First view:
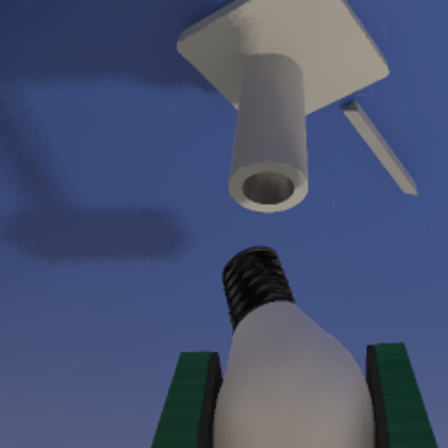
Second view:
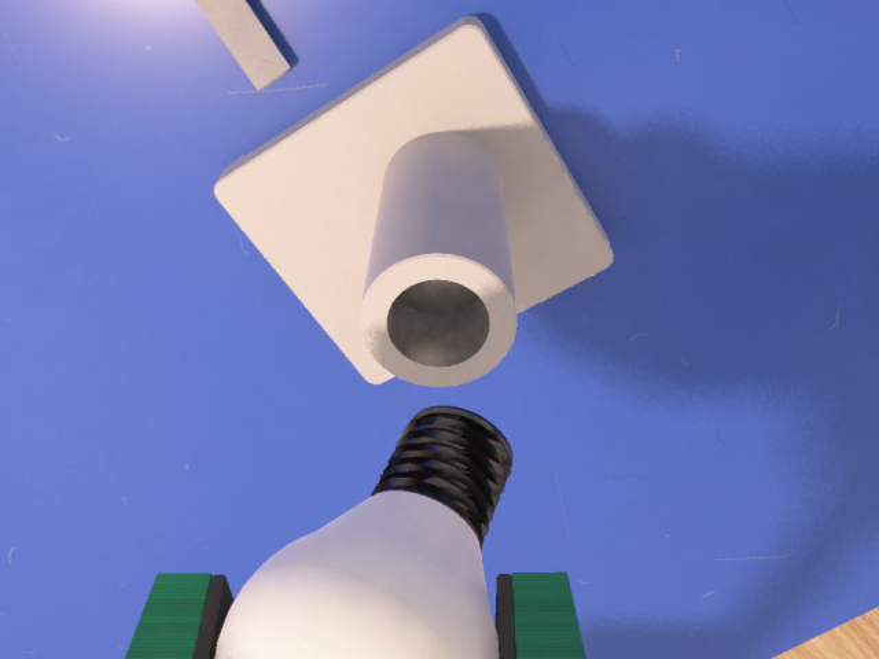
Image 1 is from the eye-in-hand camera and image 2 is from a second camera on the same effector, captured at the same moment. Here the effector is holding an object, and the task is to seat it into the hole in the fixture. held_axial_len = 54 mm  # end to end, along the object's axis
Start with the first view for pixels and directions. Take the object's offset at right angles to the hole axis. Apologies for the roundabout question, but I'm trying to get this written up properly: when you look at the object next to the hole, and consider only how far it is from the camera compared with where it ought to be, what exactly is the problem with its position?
It's too close to the camera
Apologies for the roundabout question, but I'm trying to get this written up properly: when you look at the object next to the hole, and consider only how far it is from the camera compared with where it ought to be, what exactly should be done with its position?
Move it farther from the camera
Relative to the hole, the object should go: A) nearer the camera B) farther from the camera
B
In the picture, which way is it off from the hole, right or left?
left
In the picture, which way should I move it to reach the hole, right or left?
right
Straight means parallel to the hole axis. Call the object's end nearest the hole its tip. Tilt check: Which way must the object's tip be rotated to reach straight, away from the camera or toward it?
The tip must be rotated 10° toward the camera.
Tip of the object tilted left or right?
Left
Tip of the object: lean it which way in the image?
Right
